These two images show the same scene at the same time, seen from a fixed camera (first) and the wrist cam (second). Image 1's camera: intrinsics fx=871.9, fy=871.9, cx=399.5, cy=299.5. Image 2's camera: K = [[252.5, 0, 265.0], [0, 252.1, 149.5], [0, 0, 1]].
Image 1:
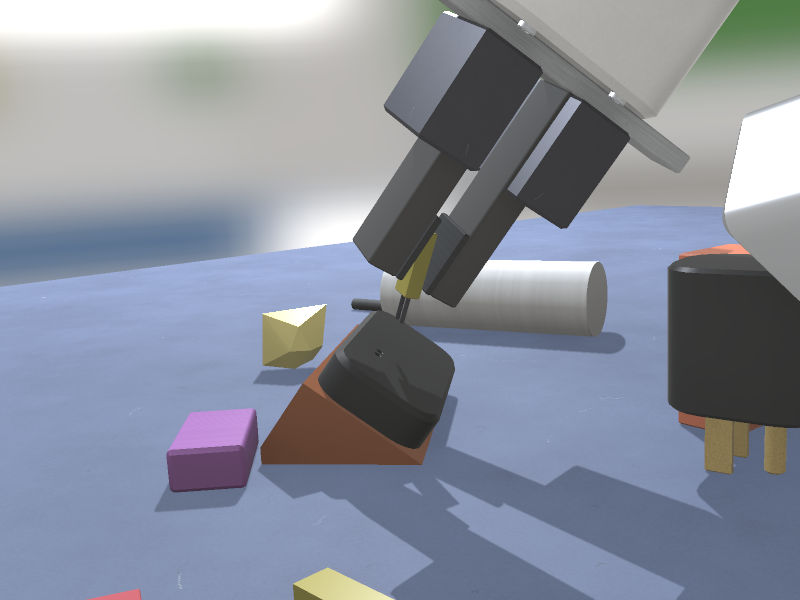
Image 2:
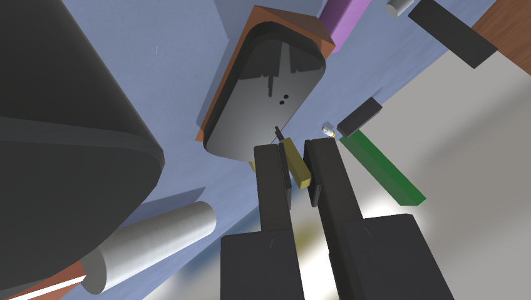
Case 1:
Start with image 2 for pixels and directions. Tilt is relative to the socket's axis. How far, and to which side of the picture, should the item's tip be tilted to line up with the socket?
14.8° to the right
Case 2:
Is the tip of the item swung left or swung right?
It's swung left.
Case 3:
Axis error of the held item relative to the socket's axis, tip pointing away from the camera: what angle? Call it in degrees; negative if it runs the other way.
-10.2
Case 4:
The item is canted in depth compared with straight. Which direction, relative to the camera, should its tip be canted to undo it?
Away from the camera
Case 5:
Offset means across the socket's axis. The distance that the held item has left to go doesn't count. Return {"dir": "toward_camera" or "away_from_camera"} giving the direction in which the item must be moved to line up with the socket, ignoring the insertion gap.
{"dir": "toward_camera"}
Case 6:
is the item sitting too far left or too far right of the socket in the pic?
too far left
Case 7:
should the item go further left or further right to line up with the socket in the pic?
further right
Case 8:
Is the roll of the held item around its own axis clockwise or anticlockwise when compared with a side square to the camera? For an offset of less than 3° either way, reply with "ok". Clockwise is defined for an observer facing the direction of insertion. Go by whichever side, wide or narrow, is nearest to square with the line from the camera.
clockwise
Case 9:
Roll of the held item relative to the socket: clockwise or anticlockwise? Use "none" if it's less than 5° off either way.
anticlockwise
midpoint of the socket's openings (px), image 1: (378, 353)
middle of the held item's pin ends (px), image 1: (399, 320)
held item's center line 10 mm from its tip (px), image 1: (408, 288)
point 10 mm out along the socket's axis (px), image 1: (398, 324)
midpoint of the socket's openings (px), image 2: (283, 99)
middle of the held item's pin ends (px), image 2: (276, 129)
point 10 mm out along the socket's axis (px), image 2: (287, 115)
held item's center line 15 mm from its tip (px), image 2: (291, 157)
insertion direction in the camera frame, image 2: [-0.11, -0.77, 0.63]
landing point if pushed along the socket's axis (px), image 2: (273, 116)
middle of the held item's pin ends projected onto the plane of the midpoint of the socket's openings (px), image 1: (383, 344)
